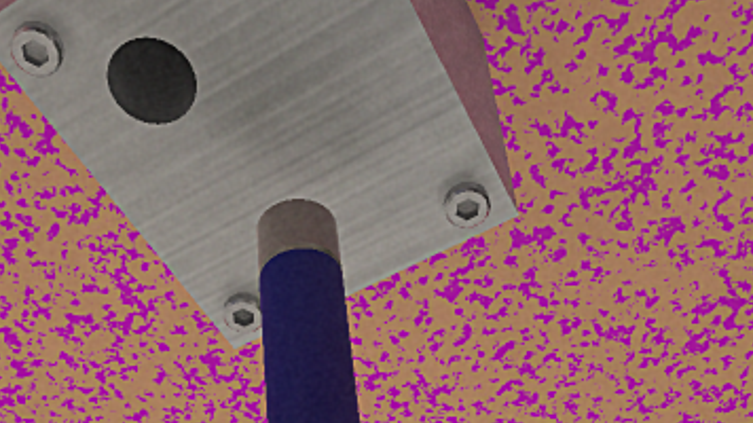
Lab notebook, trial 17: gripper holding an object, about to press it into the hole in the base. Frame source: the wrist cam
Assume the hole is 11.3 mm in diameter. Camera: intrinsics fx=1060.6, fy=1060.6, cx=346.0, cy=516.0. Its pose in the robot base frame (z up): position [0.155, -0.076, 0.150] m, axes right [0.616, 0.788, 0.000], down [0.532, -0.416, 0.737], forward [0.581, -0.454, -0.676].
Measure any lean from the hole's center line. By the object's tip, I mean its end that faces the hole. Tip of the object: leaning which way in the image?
Left

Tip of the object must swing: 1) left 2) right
2

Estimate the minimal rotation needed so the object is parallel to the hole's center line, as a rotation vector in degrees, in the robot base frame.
[-2, -11, 0]

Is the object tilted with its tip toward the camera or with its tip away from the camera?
It's tilted 8° with its tip toward the camera.

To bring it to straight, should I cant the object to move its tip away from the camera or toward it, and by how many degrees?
Tip away from the camera, 8°

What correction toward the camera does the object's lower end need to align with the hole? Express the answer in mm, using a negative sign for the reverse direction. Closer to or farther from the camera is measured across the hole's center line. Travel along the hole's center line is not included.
9.2

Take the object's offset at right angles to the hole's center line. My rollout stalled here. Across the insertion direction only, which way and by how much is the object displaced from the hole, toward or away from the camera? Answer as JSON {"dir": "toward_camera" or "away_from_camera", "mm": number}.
{"dir": "away_from_camera", "mm": 9.2}

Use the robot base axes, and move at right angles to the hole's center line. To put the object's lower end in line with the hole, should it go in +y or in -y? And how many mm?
-y, 6.0 mm

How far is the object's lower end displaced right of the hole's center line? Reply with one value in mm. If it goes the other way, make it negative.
20.7

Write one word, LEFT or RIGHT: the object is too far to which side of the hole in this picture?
RIGHT

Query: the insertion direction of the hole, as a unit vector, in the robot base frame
[0.00, 0.00, -1.00]
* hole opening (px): (152, 82)
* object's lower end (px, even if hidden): (296, 225)
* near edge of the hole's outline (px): (156, 38)
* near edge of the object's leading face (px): (303, 200)
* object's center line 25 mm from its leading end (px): (309, 373)
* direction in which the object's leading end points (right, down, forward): [-0.09, -0.84, 0.54]
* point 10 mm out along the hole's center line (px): (141, 120)
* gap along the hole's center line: 11.5 mm
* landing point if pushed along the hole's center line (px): (299, 179)
